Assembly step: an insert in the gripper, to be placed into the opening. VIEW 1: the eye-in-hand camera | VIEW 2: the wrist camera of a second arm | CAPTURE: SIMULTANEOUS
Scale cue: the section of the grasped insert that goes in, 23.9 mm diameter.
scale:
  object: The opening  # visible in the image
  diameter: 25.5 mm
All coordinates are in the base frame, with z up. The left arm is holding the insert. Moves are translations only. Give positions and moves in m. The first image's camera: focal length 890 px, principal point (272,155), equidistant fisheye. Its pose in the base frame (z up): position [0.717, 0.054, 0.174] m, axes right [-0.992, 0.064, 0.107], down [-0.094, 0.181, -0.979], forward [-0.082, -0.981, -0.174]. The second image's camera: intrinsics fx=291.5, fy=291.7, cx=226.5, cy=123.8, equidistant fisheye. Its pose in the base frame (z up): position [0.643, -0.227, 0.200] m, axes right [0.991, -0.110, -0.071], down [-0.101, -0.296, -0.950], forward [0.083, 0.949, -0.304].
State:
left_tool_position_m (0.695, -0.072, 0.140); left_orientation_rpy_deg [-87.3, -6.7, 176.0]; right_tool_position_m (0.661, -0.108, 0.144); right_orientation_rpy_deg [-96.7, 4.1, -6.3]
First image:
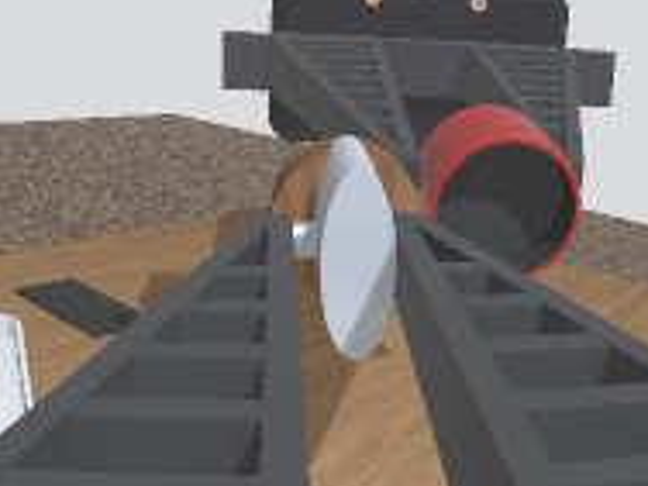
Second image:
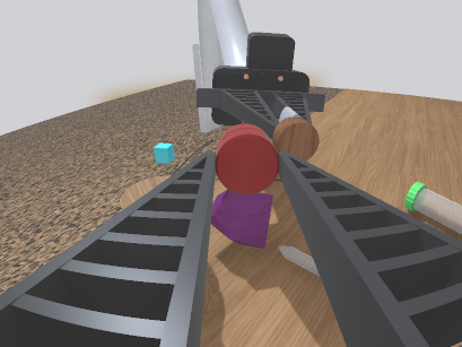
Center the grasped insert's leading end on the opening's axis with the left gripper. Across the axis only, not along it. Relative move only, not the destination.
(-0.030, 0.003, 0.000)

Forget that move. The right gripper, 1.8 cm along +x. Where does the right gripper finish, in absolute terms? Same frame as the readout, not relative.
(0.679, -0.108, 0.144)
